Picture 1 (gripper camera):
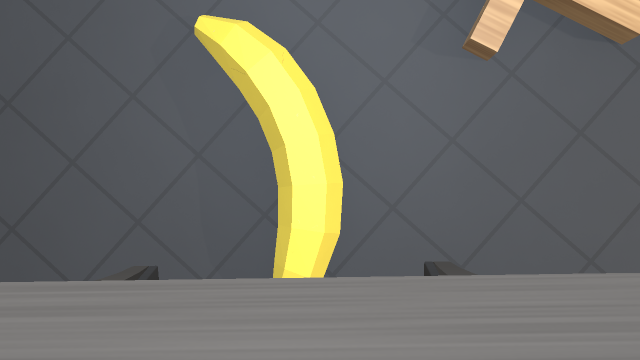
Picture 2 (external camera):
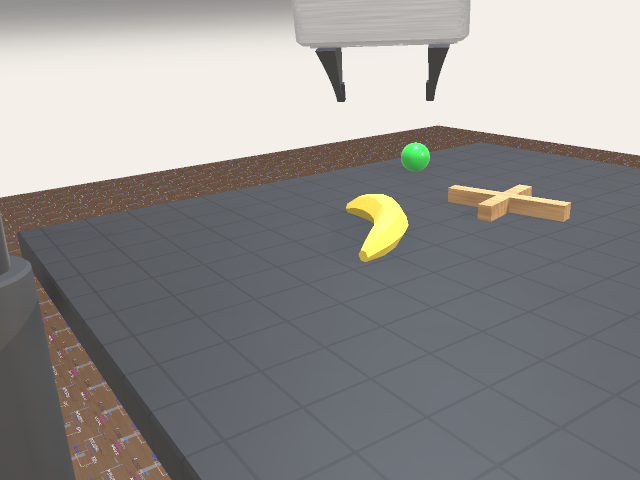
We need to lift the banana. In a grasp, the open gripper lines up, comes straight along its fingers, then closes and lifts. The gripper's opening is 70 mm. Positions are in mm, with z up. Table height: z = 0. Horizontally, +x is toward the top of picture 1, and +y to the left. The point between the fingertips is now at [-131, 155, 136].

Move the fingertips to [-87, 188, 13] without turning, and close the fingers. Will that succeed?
No.

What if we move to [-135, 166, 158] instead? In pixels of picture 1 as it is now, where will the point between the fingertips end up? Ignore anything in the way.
[236, 306]

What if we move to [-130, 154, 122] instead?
[299, 263]
